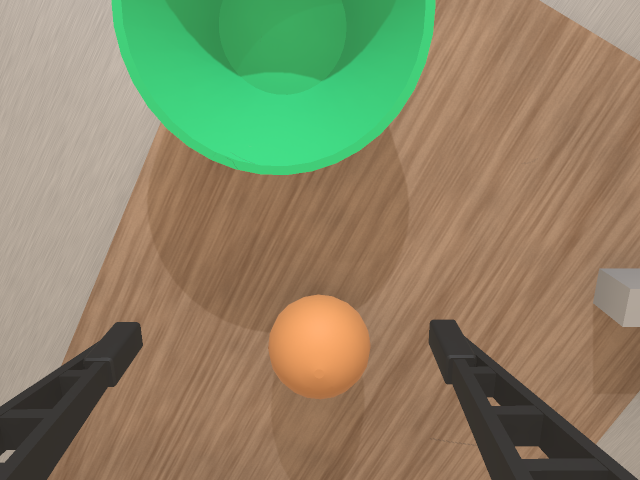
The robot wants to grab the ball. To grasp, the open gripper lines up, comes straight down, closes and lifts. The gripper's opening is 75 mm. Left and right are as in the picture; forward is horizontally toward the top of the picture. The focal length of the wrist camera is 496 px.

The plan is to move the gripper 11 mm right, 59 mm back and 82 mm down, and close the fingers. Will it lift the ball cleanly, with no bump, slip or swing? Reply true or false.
false

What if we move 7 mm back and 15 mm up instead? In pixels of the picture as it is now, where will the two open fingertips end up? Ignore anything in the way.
(123, 389) and (439, 387)

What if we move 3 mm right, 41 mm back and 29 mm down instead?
(193, 400) and (412, 399)

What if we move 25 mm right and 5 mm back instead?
(240, 353) and (523, 350)

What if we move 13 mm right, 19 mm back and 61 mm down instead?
(233, 303) and (425, 301)
